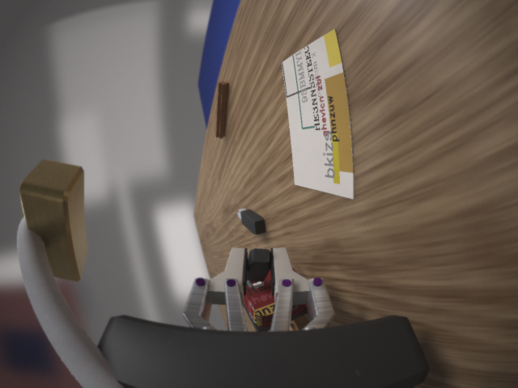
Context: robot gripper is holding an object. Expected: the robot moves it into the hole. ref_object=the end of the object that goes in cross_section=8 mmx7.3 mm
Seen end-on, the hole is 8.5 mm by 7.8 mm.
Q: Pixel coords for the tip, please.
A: x=253, y=278
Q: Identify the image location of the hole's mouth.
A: x=257, y=282
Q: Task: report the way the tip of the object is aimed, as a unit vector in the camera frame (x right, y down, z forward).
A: [-0.13, 0.63, 0.77]
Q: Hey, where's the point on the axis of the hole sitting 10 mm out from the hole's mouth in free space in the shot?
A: x=257, y=273
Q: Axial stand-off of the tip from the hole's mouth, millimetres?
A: 6.5 mm
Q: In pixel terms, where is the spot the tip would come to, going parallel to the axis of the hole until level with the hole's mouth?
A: x=253, y=283
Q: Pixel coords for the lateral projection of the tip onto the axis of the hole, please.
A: x=257, y=277
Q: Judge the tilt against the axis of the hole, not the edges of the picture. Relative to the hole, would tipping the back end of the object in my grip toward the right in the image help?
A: No
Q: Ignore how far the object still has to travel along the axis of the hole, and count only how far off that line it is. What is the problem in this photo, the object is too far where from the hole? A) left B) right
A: A
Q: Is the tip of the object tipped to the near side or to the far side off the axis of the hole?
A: far side
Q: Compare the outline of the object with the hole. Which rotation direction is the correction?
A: Counterclockwise
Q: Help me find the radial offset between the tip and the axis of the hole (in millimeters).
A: 3.3 mm
